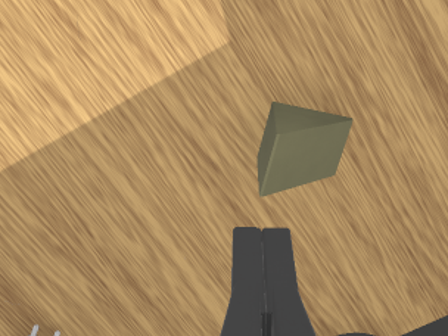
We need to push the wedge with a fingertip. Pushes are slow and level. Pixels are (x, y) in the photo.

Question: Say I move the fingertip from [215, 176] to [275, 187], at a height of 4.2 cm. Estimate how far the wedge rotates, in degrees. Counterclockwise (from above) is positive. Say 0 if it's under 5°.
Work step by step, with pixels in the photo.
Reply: In the photo, it goes mostly right.
The center of mass is at [294, 147]. Projected to the push's height, it's at [298, 165].
The push's line passes below the center of mass.
Pushing right, below the center of mass, turns it counterclockwise.
Answer: 24
